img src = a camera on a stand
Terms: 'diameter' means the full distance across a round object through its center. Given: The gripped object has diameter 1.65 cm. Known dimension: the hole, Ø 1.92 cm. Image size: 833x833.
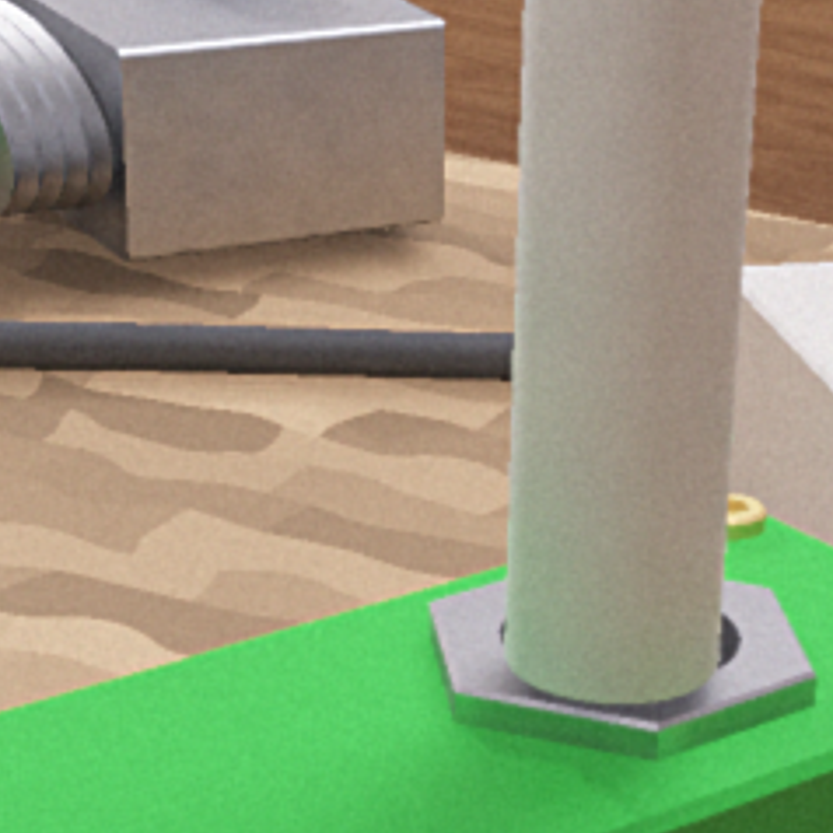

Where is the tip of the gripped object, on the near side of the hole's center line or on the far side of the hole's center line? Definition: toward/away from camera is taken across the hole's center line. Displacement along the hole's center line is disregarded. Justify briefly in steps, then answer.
Lower end at [611, 656], hole at [621, 635]
Gap along the axis ≈ 1.6 mm
Pushed straight in, it lands at [611, 674]
Its miss has a component of 39.5 px to the near side
Scale that way ≈ 5.4 px/mm
Offset = 39.5 / 5.4 = 7.3 mm
Answer: Near side
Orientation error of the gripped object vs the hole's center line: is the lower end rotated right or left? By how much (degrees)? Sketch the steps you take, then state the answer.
Lower end at [611, 656]
50 mm back along its center line: [642, 18]
If it were straight, that would be at [631, 16]
The difference has a component of 10.3 px right
At about 14.25 px/mm, that's 10.3 / 14.25 = 0.7 mm
Its top leans asin(0.7 / 50) = 1° that way, so its lower end points left
Answer: Left, 1°
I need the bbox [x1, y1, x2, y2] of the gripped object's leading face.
[504, 611, 717, 703]
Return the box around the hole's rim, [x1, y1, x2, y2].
[499, 586, 740, 687]
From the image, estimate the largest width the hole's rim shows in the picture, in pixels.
241 px
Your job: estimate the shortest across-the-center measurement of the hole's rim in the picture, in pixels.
101 px
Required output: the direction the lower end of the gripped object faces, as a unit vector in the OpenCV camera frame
[-0.10, 0.88, 0.46]
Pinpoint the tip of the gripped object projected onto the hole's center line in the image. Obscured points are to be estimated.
[621, 617]
